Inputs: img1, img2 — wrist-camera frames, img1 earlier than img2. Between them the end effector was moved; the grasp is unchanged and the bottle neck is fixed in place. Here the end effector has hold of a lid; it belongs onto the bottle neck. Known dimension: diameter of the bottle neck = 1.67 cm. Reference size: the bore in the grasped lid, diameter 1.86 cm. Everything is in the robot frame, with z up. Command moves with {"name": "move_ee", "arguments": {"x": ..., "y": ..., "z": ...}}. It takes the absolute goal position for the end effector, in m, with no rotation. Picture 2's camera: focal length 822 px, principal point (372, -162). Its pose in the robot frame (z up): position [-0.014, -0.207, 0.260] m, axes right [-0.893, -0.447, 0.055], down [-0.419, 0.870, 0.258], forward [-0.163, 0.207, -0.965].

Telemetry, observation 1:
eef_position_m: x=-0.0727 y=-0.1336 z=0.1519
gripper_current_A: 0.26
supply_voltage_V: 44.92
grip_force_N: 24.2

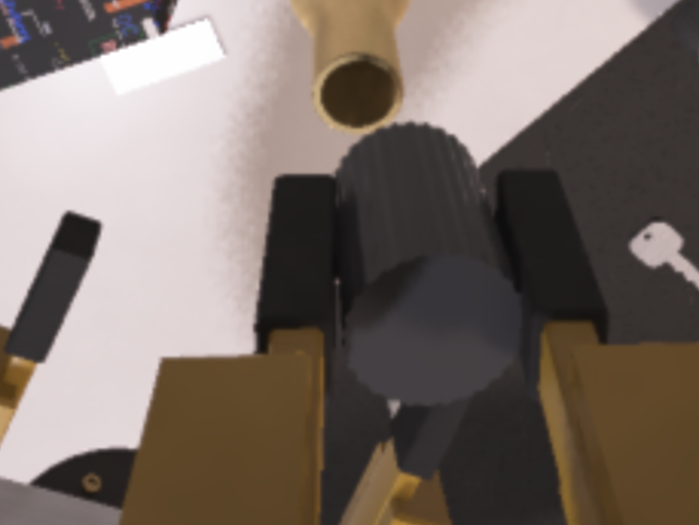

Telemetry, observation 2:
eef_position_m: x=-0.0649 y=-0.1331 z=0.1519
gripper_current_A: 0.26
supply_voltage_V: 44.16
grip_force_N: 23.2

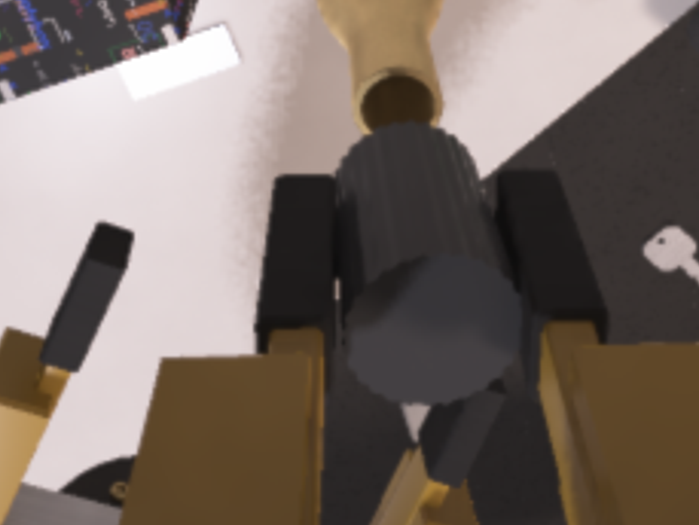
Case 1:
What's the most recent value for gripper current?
0.26 A

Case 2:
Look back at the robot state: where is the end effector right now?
x=-0.0649 y=-0.1331 z=0.1519
